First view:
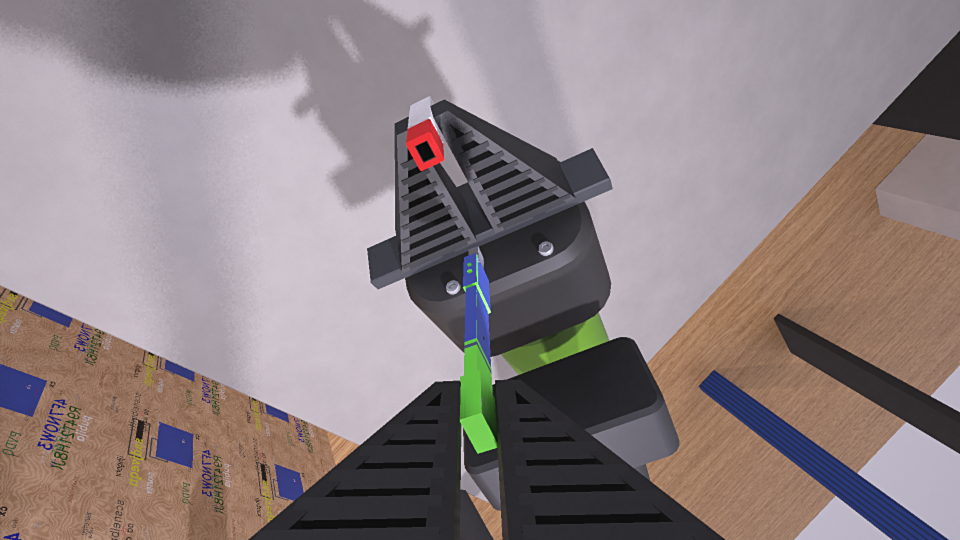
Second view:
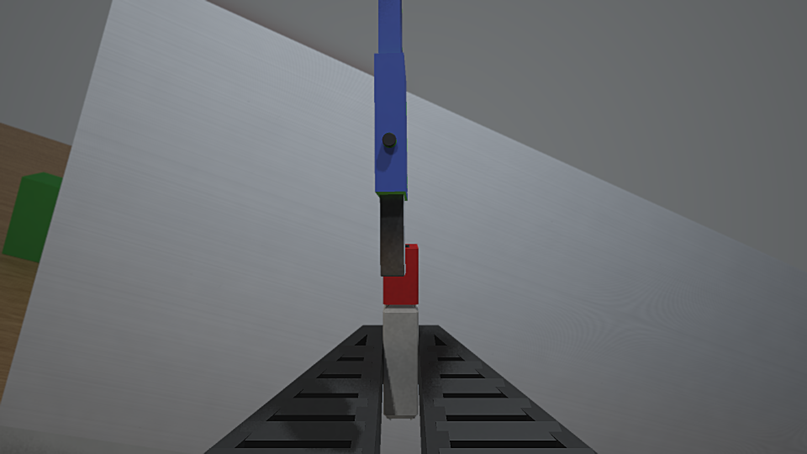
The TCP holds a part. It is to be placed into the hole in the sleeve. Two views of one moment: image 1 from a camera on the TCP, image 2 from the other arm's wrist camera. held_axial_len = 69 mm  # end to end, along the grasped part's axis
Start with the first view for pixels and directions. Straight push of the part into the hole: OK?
No. Tilt the part's tail end 4° right and 7° away from the camera, pivoting on its tip. Turn it 3° counterclockwise, as seen from its tail end. Shift the part 11 mm left and 31 mm towards the camera. Then guide it straight in.
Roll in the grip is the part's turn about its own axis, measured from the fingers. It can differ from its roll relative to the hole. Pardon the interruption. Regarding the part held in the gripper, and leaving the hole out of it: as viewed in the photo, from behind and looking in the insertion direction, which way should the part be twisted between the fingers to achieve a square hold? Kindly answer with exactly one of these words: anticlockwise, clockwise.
clockwise
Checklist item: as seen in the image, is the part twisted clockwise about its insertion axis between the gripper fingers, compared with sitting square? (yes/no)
No
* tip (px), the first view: (476, 253)
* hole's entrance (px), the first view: (425, 151)
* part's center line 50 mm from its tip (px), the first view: (478, 360)
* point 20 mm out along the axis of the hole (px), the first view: (424, 184)
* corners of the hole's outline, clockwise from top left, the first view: (415, 146), (426, 141), (434, 156), (423, 161)
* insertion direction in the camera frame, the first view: [-0.08, -0.54, 0.84]
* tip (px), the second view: (393, 275)
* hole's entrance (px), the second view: (400, 246)
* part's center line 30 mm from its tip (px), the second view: (391, 41)
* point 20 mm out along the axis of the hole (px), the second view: (400, 145)
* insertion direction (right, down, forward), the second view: [0.00, 1.00, 0.07]
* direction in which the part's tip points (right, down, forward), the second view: [0.01, 1.00, -0.07]
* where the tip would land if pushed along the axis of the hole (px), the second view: (393, 279)
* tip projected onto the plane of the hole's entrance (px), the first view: (476, 252)
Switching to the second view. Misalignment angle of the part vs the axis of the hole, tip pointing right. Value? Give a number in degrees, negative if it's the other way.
1
